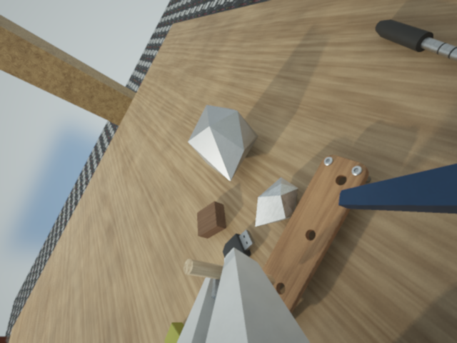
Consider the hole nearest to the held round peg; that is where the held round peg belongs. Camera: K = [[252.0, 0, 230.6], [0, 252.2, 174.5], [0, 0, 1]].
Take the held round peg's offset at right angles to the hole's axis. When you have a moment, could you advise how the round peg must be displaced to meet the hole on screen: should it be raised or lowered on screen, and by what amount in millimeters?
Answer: Lowered, 3.4 mm
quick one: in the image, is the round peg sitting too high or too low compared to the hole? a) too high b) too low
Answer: a
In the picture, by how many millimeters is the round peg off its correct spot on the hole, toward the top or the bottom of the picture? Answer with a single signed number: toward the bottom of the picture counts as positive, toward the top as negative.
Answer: -3.4 mm
